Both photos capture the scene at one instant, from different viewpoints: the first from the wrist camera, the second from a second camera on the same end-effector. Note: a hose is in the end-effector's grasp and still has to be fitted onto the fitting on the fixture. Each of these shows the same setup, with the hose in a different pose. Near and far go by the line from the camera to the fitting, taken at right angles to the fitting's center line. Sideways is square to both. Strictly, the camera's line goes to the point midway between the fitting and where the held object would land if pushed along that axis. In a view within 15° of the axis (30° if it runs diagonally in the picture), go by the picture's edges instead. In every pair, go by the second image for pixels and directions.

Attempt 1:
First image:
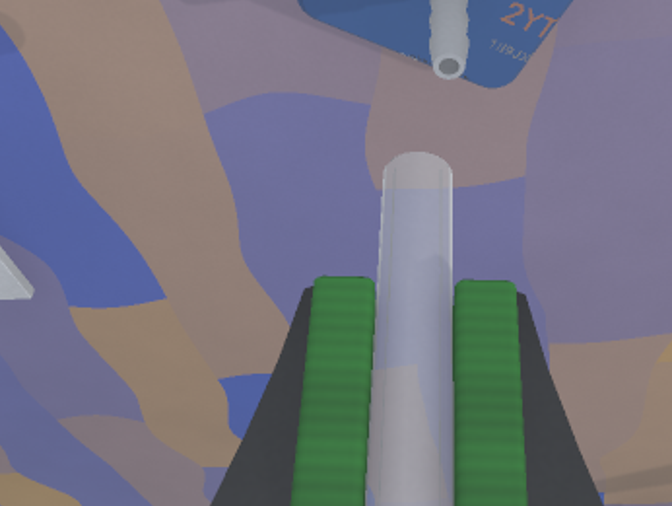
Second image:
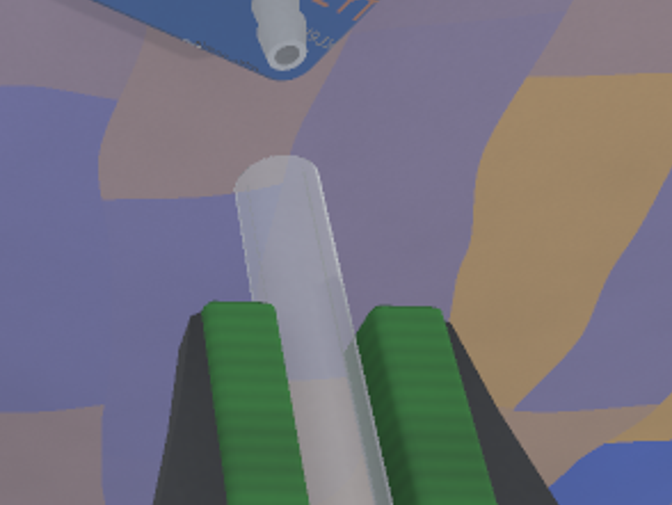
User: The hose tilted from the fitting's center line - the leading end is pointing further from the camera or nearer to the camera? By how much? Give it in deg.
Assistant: 0 degrees
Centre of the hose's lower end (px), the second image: (275, 181)
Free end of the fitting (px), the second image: (287, 55)
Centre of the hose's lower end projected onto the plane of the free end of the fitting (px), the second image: (252, 59)

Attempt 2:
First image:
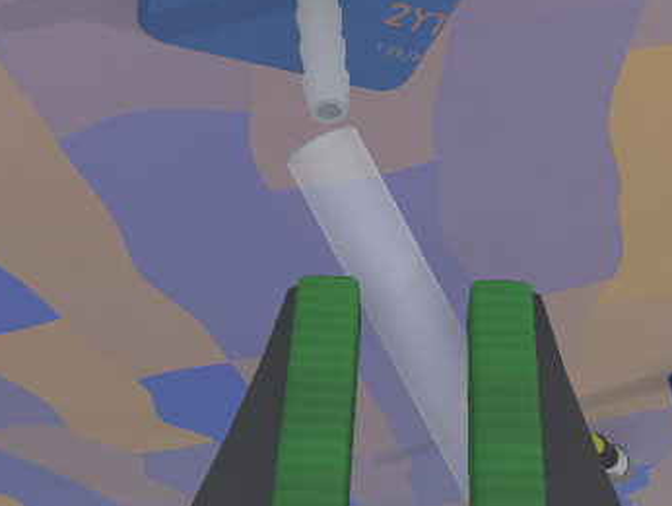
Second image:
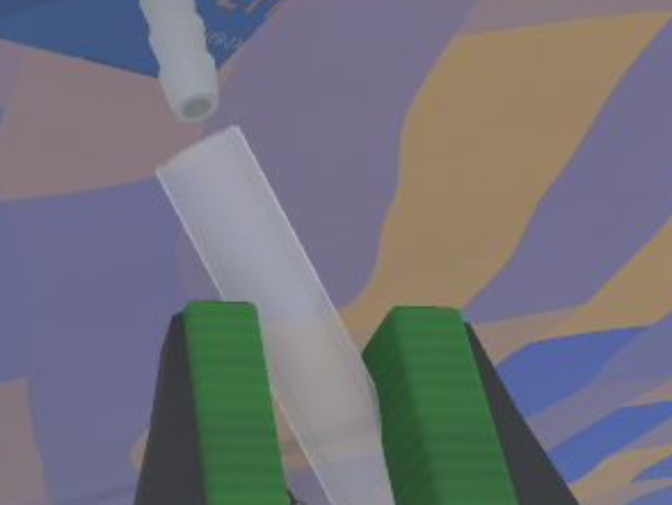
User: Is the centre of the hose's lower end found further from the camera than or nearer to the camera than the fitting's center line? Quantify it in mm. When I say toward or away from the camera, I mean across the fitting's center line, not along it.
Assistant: 0.9 mm nearer
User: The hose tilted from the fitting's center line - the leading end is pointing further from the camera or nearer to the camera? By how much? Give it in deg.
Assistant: 29 degrees nearer
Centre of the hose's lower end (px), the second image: (194, 147)
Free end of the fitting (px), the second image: (196, 108)
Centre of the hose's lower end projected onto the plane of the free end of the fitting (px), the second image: (184, 106)

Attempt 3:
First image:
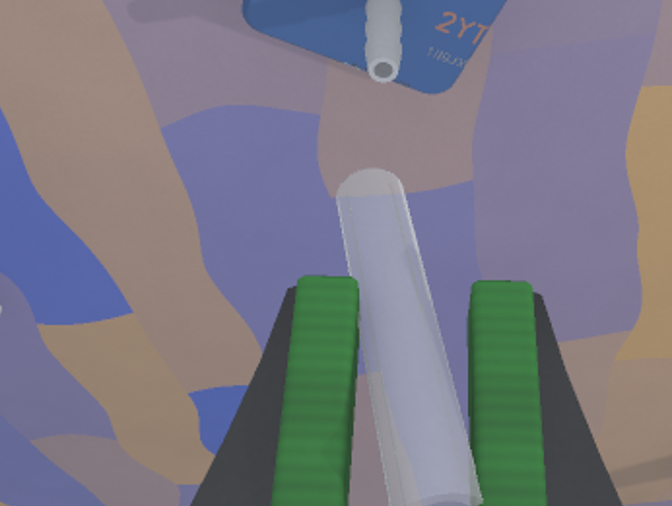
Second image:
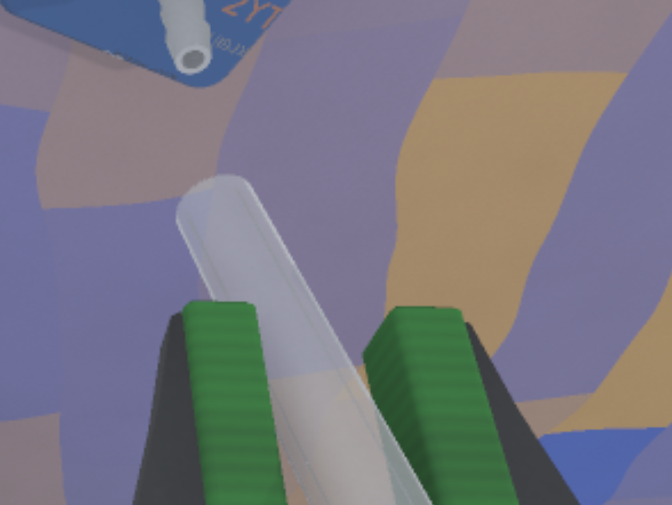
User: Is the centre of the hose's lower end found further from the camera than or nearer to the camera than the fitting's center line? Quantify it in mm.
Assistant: 1.4 mm nearer
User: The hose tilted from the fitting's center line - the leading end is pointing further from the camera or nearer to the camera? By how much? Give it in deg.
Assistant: 3 degrees further
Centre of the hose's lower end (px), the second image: (213, 204)
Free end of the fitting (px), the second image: (193, 59)
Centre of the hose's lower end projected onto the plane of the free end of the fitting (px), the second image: (181, 53)

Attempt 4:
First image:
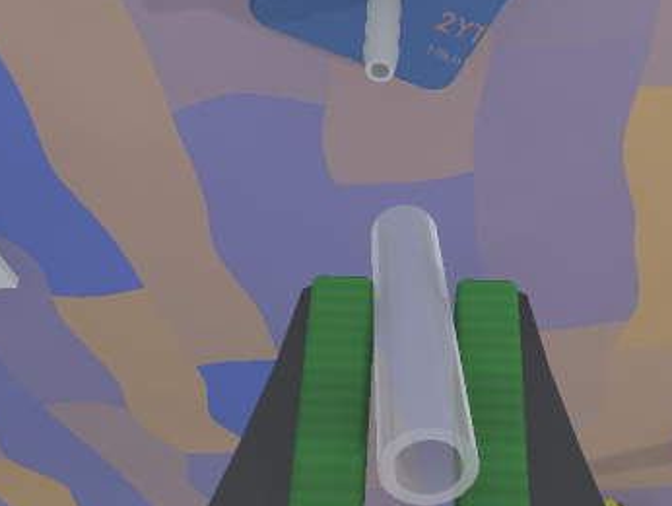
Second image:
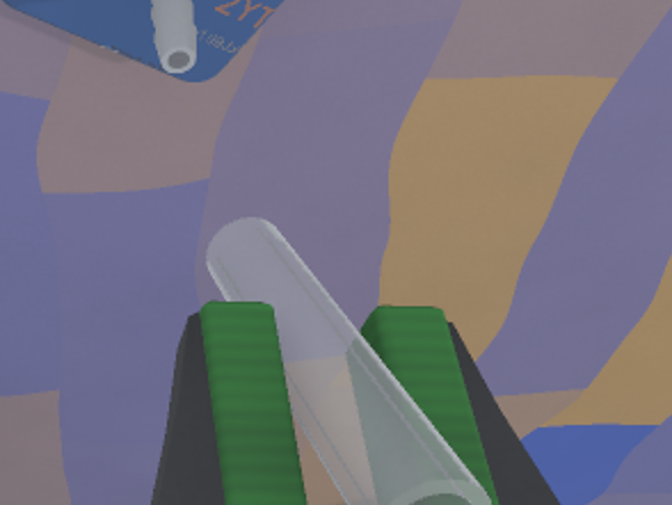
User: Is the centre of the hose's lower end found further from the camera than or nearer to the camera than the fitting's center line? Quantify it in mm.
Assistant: 1.7 mm further
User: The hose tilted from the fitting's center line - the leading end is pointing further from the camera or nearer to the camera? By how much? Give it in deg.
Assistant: 24 degrees further
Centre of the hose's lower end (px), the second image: (243, 252)
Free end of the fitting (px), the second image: (178, 60)
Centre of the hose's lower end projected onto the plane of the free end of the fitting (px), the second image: (213, 63)

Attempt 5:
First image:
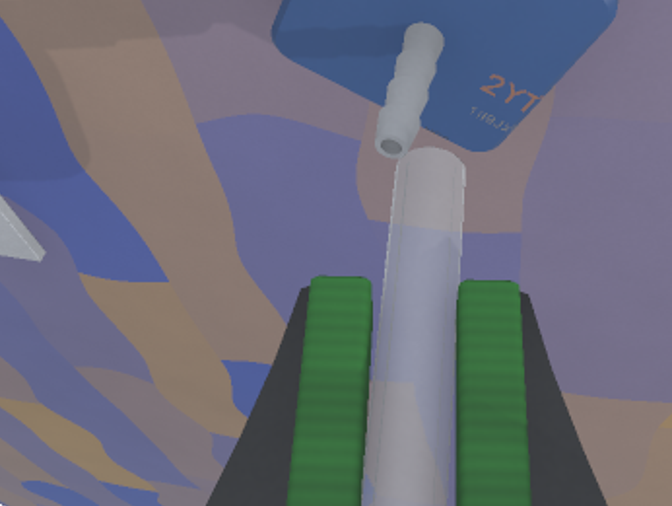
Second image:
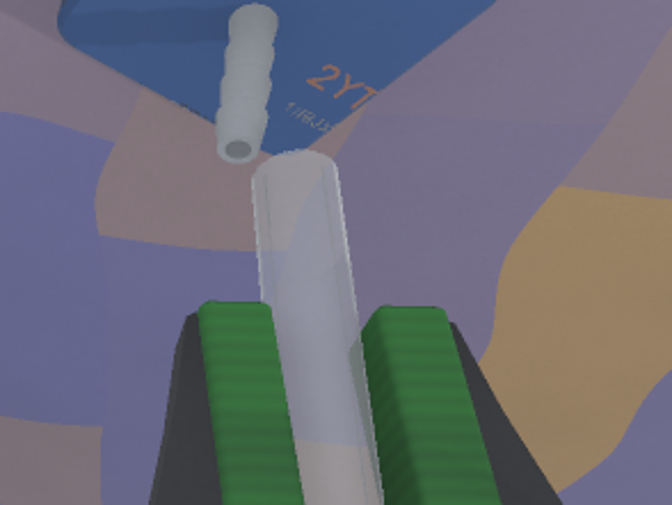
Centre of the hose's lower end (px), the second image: (293, 175)
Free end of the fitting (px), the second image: (237, 149)
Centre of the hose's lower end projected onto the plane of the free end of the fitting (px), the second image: (295, 152)

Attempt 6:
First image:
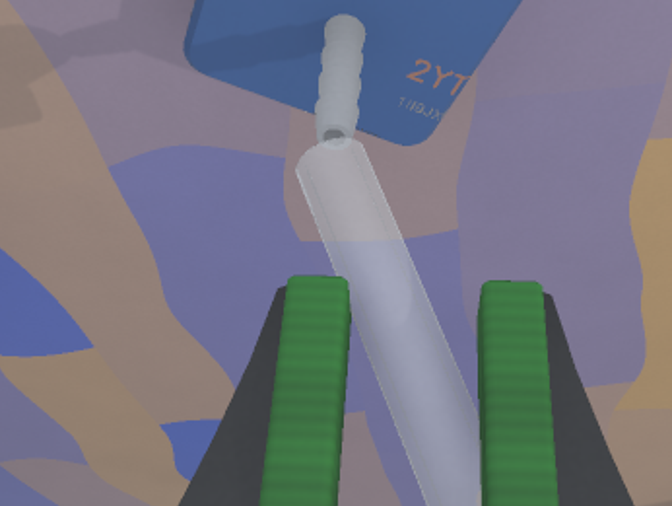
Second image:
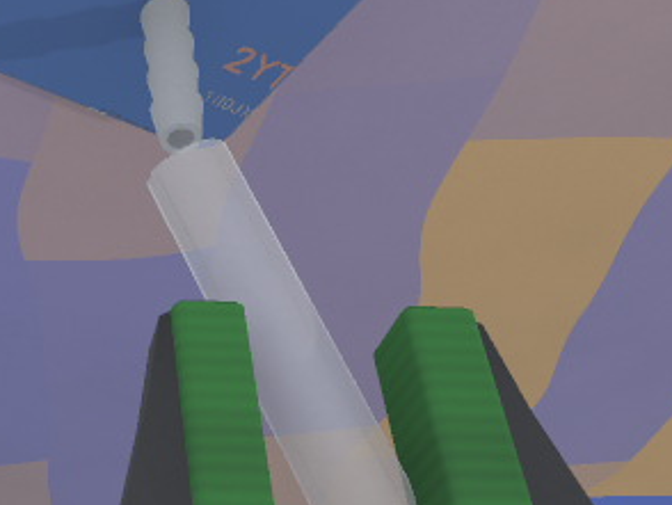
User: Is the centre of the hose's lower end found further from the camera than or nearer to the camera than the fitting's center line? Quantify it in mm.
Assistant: 1.1 mm nearer
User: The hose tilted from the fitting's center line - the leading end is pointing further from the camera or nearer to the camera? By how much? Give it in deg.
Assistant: 20 degrees nearer
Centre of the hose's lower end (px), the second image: (185, 163)
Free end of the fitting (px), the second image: (180, 138)
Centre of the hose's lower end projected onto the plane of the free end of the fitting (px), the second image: (181, 130)
